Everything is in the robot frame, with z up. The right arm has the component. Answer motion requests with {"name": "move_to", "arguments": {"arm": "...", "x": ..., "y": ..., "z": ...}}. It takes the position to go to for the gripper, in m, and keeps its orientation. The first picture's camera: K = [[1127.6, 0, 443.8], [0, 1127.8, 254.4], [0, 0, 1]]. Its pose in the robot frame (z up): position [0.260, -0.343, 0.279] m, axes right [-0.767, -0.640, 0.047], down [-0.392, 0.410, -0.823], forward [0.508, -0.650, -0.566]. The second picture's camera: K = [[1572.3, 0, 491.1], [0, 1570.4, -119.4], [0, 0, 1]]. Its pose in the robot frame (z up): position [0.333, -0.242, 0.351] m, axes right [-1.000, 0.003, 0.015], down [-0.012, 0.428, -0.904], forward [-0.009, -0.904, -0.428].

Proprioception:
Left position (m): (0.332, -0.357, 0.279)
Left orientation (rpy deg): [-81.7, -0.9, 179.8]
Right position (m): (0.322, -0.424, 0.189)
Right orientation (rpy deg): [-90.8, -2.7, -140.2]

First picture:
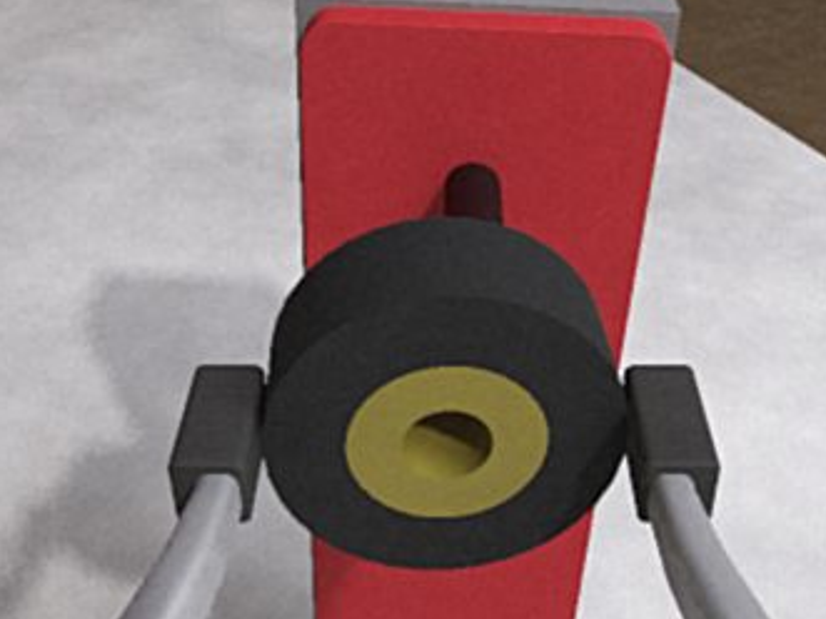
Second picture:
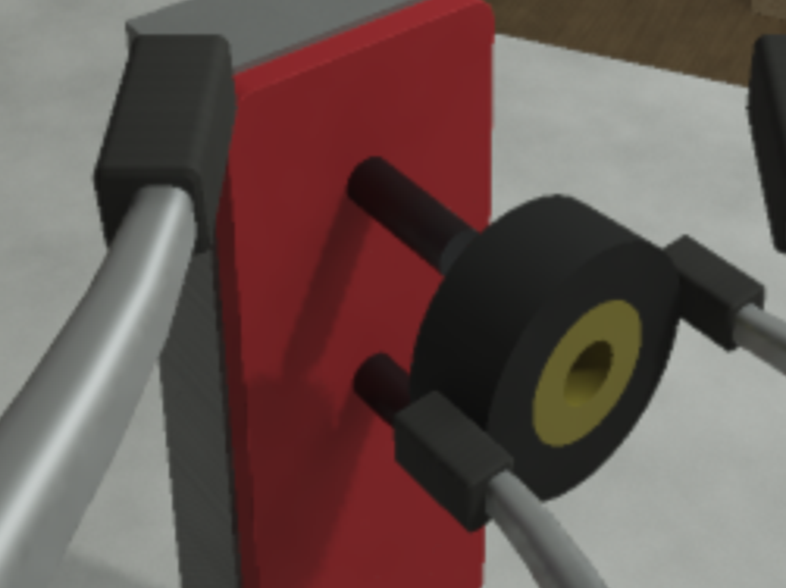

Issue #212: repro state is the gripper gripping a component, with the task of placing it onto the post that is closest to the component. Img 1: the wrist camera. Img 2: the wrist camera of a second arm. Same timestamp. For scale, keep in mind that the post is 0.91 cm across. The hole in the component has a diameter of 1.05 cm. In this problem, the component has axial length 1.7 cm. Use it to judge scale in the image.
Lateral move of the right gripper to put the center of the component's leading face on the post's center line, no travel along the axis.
{"name": "move_to", "arguments": {"arm": "right", "x": 0.318, "y": -0.427, "z": 0.187}}
